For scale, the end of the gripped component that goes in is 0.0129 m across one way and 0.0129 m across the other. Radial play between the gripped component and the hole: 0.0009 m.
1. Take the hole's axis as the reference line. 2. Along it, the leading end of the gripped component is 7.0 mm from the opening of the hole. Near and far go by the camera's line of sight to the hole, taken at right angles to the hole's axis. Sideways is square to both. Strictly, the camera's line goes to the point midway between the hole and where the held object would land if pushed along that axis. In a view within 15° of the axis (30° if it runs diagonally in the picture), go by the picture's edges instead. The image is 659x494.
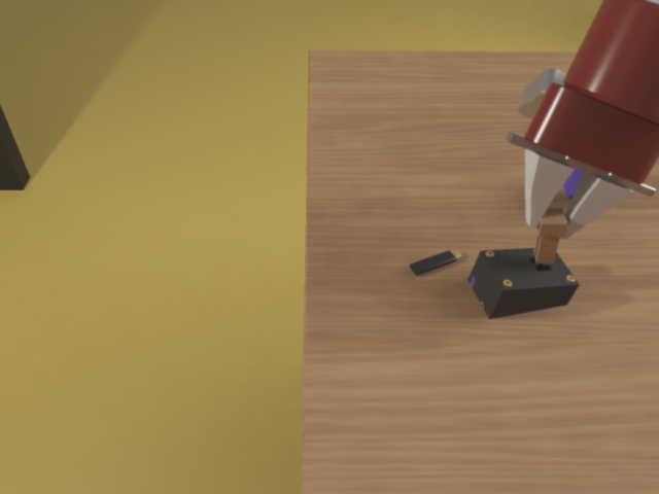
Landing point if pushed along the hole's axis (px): (539, 264)
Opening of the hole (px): (541, 264)
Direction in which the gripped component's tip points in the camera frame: [0.08, 0.75, 0.66]
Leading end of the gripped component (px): (543, 258)
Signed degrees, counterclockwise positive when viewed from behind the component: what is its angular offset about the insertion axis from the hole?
-19
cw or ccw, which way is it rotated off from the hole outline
cw
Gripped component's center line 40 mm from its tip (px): (552, 218)
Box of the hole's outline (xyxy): [529, 257, 553, 271]
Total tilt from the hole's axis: 13°
